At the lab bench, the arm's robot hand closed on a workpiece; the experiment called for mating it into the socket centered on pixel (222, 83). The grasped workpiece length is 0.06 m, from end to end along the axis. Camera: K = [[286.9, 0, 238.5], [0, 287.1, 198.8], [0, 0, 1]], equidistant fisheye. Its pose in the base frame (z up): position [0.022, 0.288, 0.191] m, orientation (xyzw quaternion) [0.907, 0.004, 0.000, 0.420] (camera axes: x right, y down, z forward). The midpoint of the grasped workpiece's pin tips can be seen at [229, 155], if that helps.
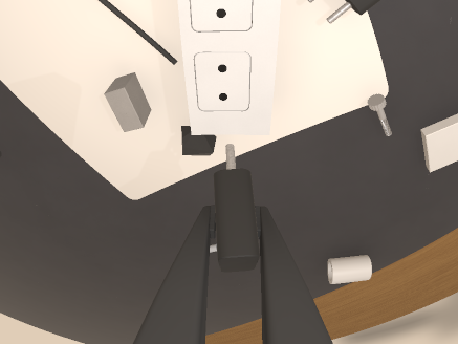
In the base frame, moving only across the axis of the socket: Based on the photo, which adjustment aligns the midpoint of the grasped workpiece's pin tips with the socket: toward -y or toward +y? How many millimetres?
+y, 26.0 mm
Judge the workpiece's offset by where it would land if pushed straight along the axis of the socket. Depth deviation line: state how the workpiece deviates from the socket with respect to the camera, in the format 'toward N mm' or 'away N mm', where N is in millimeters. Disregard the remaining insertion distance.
away 25.5 mm
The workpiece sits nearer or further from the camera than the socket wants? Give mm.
Further, 25.5 mm.
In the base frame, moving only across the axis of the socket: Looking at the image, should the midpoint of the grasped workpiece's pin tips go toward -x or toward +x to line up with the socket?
-x
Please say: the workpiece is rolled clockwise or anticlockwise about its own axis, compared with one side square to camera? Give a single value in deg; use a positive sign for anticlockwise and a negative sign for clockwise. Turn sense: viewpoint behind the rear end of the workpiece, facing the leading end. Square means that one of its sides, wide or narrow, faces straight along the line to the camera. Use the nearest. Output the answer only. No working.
-1.8
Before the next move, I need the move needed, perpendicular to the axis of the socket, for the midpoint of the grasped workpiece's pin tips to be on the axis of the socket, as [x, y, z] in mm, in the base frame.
[-4.8, 26.0, 0.0]
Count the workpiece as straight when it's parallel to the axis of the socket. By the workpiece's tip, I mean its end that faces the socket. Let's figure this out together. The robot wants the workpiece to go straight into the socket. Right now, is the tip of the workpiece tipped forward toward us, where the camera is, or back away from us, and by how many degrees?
Forward toward us, 15.9 degrees.
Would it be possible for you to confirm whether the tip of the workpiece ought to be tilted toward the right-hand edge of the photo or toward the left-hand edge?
It ought to be tilted toward the right-hand edge.
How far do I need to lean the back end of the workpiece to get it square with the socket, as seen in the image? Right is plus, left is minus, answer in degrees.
-6.1°
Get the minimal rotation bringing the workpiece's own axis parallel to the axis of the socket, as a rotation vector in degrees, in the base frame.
[-16, -5, 0]
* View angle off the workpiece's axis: 57.3 deg
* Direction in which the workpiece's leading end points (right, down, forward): [-0.08, -0.91, 0.40]
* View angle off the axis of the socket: 26.7 deg
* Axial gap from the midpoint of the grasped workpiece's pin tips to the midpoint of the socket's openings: 35.3 mm
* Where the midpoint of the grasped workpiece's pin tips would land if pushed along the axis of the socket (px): [231, 119]
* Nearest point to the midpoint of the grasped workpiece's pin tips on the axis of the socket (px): [219, 115]
